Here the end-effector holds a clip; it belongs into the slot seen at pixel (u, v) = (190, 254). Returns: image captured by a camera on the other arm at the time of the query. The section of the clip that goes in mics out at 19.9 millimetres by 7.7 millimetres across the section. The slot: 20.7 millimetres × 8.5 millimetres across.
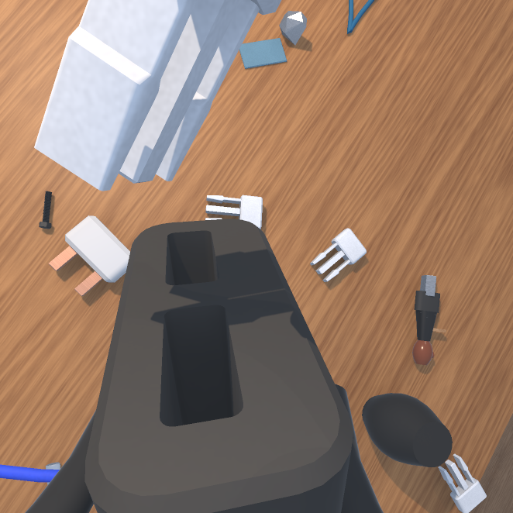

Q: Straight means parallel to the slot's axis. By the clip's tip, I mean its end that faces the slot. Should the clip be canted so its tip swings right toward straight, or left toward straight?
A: Right
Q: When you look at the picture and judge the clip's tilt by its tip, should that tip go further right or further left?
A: The tip should go further right.
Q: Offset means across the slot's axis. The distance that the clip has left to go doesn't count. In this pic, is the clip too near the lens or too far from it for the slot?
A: Too near
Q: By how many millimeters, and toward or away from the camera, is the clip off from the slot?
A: 14.3 mm toward the camera.
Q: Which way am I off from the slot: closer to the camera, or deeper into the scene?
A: Closer to the camera.
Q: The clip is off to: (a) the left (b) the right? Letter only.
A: a
